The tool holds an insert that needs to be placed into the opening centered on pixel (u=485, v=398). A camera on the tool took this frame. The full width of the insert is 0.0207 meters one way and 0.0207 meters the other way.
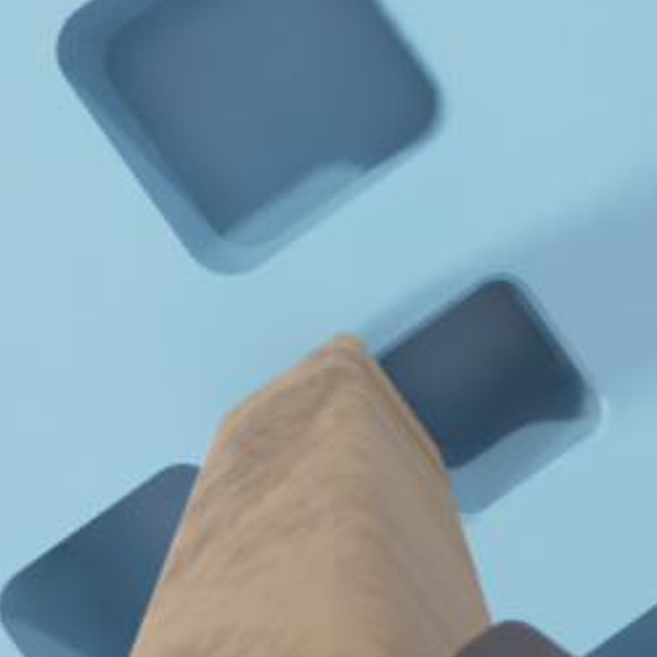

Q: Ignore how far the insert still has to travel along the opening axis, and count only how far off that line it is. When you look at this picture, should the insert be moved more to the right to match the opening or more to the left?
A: right
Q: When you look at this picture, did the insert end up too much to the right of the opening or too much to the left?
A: left
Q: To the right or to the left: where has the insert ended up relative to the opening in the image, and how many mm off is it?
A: To the left, 19.4 mm
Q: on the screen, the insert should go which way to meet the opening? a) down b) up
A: b
